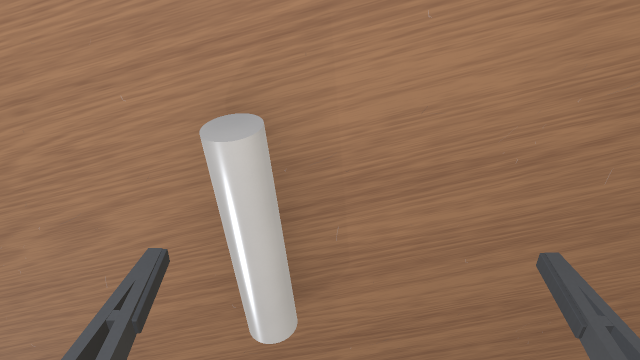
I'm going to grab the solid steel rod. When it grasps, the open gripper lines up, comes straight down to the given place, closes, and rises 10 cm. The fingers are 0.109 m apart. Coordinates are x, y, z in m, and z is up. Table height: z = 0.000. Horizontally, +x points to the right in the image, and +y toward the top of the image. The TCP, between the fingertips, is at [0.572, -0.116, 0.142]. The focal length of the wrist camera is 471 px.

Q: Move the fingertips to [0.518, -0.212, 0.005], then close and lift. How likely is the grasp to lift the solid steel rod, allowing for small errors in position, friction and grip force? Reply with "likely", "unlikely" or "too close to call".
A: likely
